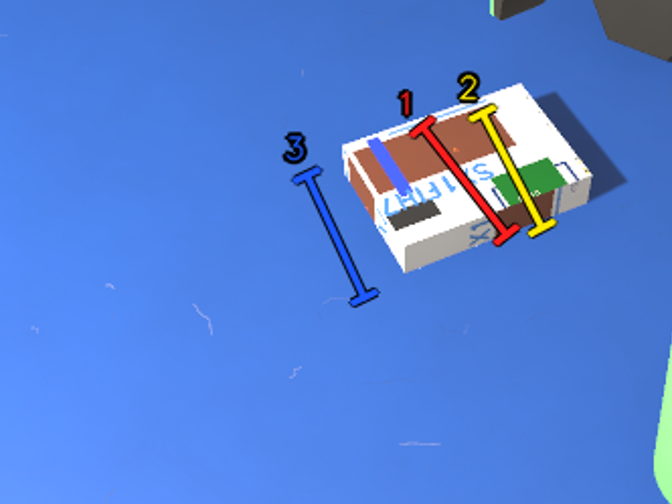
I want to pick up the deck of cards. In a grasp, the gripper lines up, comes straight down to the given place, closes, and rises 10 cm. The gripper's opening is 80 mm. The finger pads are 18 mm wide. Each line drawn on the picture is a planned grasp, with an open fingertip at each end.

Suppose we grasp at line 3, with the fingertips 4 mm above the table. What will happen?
The fingers miss it, and close on air.
